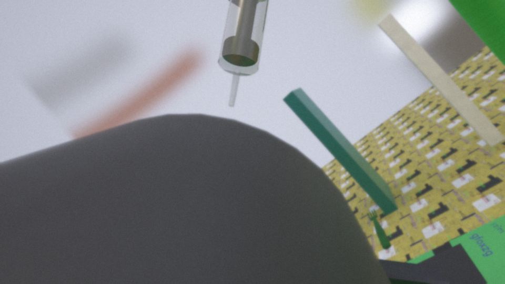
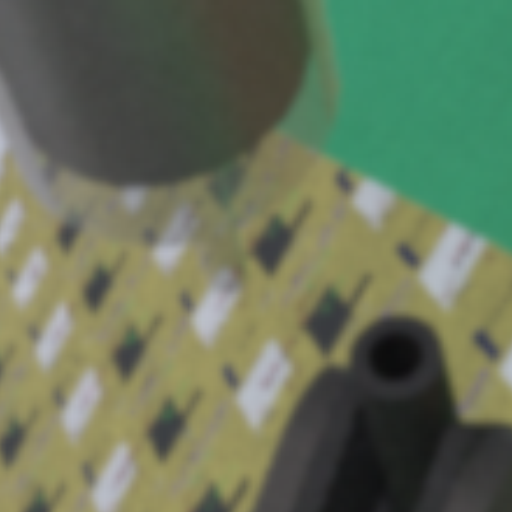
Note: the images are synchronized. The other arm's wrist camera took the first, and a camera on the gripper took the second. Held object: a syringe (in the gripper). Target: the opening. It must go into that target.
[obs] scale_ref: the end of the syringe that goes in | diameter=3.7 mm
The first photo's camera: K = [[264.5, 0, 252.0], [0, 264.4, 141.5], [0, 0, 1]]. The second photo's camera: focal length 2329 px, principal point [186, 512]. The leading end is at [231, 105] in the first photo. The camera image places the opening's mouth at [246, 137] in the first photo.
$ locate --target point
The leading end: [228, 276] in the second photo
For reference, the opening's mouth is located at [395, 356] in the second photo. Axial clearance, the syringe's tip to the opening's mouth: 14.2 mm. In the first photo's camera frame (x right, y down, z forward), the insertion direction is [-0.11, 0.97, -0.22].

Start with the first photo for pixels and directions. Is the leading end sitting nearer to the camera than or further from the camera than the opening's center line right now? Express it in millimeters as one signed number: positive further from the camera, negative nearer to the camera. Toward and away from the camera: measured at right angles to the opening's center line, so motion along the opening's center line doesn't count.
-3.5
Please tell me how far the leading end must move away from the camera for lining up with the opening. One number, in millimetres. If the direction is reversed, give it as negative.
+3.5
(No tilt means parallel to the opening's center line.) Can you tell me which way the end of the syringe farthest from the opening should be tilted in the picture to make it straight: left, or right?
Left
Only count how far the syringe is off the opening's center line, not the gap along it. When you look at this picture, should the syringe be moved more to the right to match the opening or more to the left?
right
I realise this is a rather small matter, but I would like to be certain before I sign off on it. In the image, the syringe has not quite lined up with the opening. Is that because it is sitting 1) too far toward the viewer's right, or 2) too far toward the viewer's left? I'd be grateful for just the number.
2
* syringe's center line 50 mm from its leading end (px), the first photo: [246, 20]
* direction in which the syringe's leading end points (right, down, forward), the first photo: [-0.14, 0.96, -0.24]
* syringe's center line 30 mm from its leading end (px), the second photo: [148, 29]
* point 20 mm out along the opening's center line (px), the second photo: [357, 221]
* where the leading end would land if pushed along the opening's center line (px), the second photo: [264, 367]
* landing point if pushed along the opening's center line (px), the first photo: [227, 133]
